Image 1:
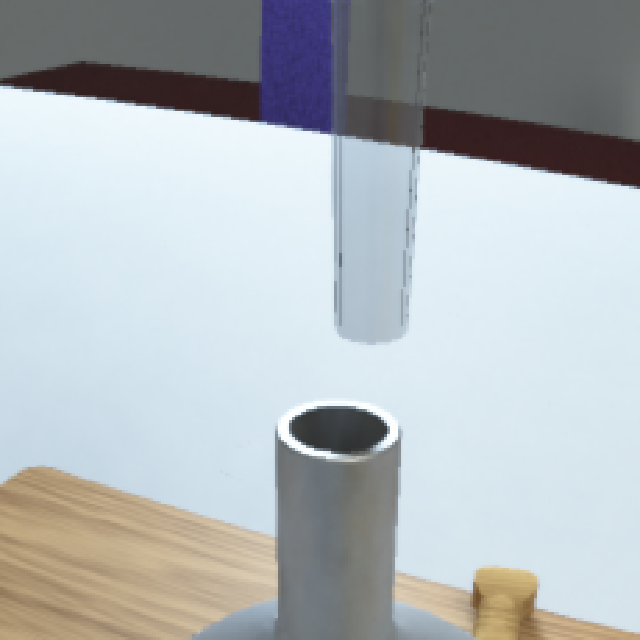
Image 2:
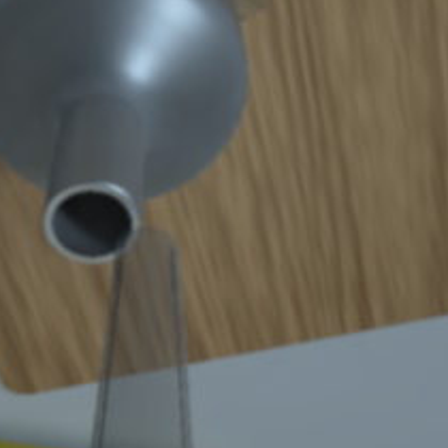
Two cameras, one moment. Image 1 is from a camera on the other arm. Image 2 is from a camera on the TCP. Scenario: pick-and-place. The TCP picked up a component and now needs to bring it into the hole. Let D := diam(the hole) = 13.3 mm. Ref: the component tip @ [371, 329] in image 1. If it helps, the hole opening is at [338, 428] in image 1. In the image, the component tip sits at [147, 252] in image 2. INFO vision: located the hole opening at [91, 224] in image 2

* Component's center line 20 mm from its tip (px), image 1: [375, 185]
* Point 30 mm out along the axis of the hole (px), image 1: [343, 206]
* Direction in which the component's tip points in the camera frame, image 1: [-0.04, 0.92, 0.40]
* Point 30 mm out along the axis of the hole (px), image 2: [78, 354]
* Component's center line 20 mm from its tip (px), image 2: [144, 343]
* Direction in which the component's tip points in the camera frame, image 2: [0.01, -0.43, 0.90]
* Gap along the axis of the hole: 10 mm
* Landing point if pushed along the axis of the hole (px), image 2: [147, 213]
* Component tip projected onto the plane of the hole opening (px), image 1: [368, 399]

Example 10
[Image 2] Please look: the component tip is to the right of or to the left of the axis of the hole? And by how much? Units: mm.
Right, 9 mm

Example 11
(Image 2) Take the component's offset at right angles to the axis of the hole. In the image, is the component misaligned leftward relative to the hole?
No

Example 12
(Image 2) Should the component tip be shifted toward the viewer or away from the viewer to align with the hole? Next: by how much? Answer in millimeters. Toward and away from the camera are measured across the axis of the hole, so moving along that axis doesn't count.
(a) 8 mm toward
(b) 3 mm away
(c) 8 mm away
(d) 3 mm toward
b
